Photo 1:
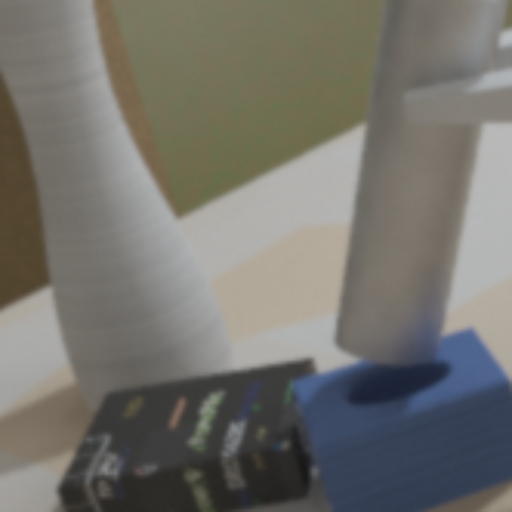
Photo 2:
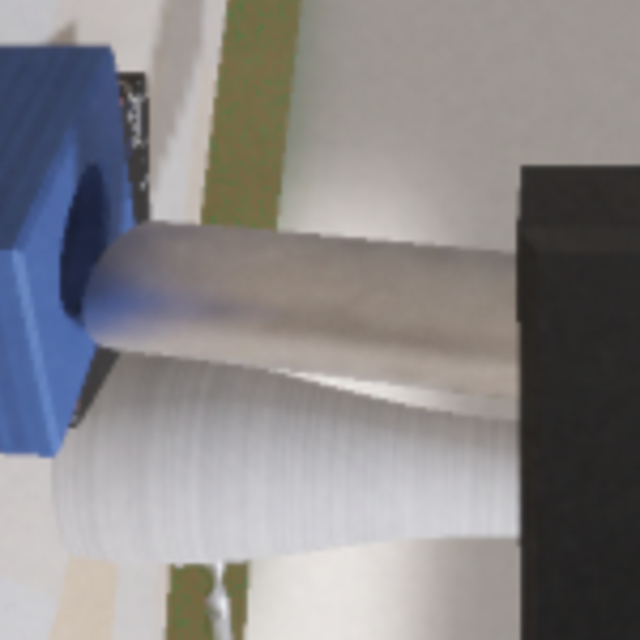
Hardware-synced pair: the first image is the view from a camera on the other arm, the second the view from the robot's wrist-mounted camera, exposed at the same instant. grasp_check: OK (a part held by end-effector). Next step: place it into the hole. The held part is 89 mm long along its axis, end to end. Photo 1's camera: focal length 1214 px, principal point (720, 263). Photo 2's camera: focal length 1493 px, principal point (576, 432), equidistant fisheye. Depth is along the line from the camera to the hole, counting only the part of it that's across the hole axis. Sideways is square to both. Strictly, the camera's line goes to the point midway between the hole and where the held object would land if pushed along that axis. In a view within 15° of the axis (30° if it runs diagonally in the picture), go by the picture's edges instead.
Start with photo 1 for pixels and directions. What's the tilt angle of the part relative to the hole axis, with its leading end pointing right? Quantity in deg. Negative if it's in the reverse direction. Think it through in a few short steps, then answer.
Leading end at (386, 346)
50 mm back along its center line: (419, 155)
If it were straight, that would be at (337, 146)
The difference has a component of 77.3 px right
At about 4.76 px/mm, that's 77.3 / 4.76 = 16.2 mm
Its rear end leans asin(16.2 / 50) = 19° that way, so its leading end points left
Answer: -19
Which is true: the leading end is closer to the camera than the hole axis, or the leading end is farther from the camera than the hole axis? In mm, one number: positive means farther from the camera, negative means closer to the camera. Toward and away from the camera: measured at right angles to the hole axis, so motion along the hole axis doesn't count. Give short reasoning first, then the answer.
Photo 1: leading end at (386, 346), hole at (398, 381)
Photo 2: leading end at (137, 283), hole at (86, 235)
Let g be the gap along the axis, d the offset away from photo 1's camera, and s the offset to the right in photo 1
s ≈ -0.5 mm
In photo 1 it looks 8.6 mm out along the axis: 0.88 g + 0.48 d = 8.6
In photo 2 it looks 5.8 mm across the axis (down is positive): 0.87 d + 0.5 s = 5.8
Solving: g = 6.0 mm, d = 7.0 mm
Answer: +7.0
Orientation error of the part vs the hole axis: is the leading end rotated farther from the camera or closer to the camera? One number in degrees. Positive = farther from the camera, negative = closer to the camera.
+9
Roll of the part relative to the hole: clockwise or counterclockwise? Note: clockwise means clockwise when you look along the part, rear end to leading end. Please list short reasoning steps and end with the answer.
Across its leading end, its midline runs from (334, 340) to (438, 352)
Matched to the hole, that would run from (335, 348) to (436, 344)
So it's rolled about 16° clockwise
Answer: clockwise
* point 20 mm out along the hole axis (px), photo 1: (379, 305)
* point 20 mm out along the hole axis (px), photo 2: (242, 242)
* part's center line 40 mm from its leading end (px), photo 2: (424, 314)
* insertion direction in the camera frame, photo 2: [-1.00, -0.06, -0.07]
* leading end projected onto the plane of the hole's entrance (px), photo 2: (92, 281)
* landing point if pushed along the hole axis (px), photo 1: (392, 368)
